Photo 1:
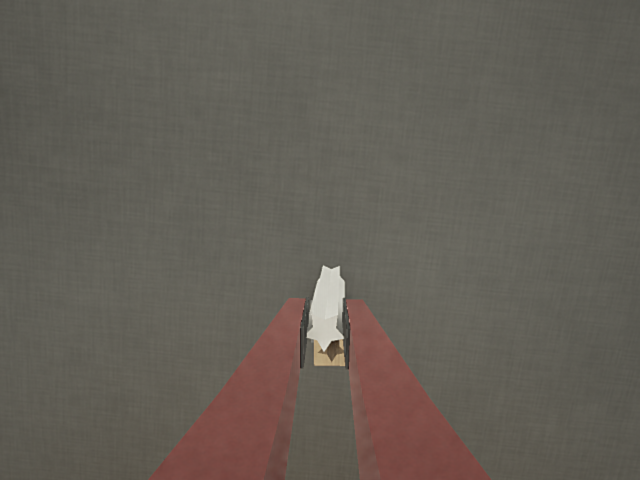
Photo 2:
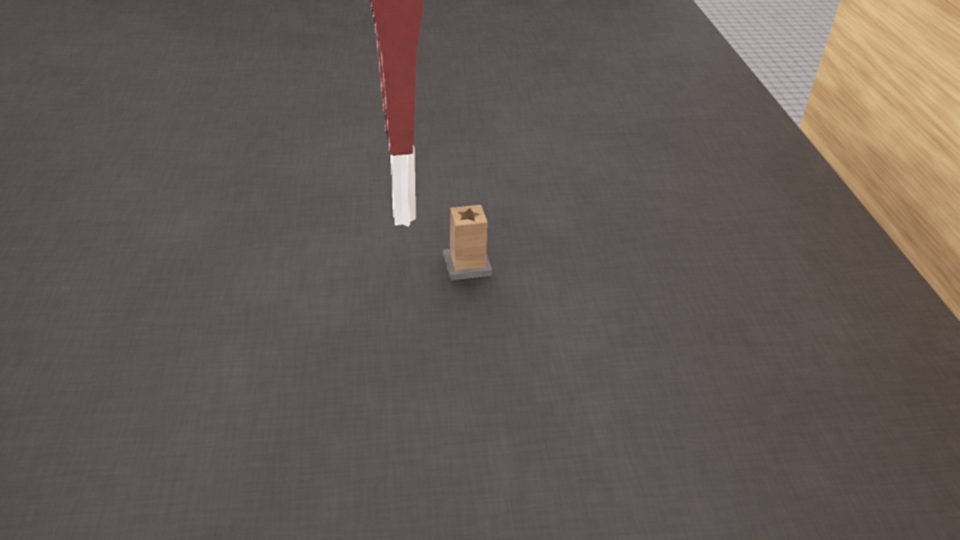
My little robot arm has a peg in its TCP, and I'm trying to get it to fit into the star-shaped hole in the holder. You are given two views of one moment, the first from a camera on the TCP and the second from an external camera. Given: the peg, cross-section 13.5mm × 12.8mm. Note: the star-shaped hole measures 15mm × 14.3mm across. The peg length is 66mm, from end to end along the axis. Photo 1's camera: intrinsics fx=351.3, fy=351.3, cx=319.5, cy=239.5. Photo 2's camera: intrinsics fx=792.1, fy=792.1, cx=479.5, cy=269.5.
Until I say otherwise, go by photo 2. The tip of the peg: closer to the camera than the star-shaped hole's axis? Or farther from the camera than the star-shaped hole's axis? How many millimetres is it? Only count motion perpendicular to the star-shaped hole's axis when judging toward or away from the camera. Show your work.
Photo 2: leading end at (403,220), star-shaped hole at (468,215)
Photo 1: leading end at (331,276), star-shaped hole at (331,348)
Let g be the gap along the axis, d the offset away from photo 2's camera, and s the offset to the right in photo 2
s ≈ -39.1 mm
In photo 2 it looks -3.9 mm out along the axis: 0.81 g + 0.58 d + 0.03 s = -3.9
In photo 1 it looks 0.5 mm across the axis (right is positive): 0.98 d - 0.19 s = 0.5
Solving: g = 1.7 mm, d = -7.1 mm
So: closer, 7.1 mm

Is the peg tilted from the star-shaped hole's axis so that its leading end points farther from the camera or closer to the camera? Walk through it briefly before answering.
If it were straight, the peg would be seen about 54° from end-on
It's seen about 51° from end-on
Its back end leans 54 - 51 = 3° closer to the camera, so its leading end points farther from the camera
So: farther

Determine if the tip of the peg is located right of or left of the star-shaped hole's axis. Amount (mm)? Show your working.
Leading end at (403,220), star-shaped hole at (468,215)
Gap along the axis ≈ 1.6 mm
Pushed straight in, it lands at (404,222)
Its miss has a component of 64.6 px left
Scale that way ≈ 1.65 px/mm
Offset = 64.6 / 1.65 = 39.2 mm
So: left, 39.2 mm
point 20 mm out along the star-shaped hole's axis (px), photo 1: (332,368)
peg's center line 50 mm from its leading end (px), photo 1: (326,313)
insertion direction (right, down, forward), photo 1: [0.02, -0.16, 0.99]
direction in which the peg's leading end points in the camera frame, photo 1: [0.06, -0.16, 0.98]
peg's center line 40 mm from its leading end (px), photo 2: (402,164)
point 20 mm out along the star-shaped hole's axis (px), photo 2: (469,187)
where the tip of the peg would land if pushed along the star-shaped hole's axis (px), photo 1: (331,275)

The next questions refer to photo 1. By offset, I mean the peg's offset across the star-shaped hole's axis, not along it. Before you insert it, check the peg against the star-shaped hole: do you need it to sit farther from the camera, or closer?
Farther

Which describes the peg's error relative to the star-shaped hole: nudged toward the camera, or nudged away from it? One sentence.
It's nudged toward the camera.
